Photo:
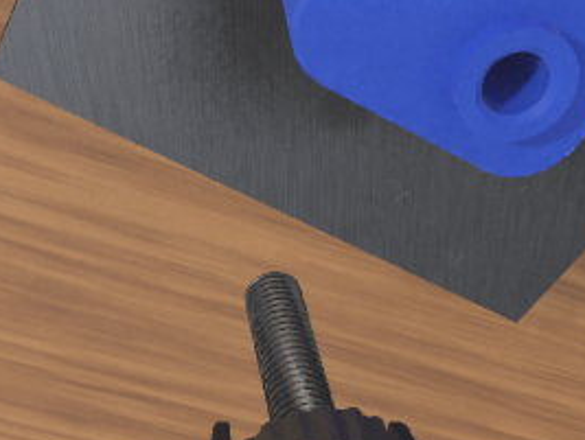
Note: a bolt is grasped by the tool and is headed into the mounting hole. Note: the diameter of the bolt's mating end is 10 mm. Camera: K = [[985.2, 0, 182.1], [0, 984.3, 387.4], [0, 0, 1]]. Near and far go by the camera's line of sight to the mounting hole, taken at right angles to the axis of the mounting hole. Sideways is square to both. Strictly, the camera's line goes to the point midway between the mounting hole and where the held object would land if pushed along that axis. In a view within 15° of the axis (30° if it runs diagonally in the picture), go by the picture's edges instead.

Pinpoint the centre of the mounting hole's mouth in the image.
(517, 87)
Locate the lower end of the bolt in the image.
(272, 294)
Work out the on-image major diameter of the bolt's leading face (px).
57 px
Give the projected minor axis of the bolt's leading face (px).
45 px
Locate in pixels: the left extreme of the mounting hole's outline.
(484, 99)
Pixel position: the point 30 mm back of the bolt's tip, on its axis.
(302, 412)
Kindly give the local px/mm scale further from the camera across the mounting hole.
5.5
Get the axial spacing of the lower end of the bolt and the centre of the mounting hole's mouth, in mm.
17.9 mm
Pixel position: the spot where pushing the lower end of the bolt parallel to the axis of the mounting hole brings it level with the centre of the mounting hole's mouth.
(265, 236)
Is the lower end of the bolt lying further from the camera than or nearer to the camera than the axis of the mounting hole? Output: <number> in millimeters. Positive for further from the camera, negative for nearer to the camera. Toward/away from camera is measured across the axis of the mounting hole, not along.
11.2
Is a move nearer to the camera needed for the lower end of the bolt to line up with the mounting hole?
Yes
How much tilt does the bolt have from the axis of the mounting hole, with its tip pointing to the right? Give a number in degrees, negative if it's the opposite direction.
-4
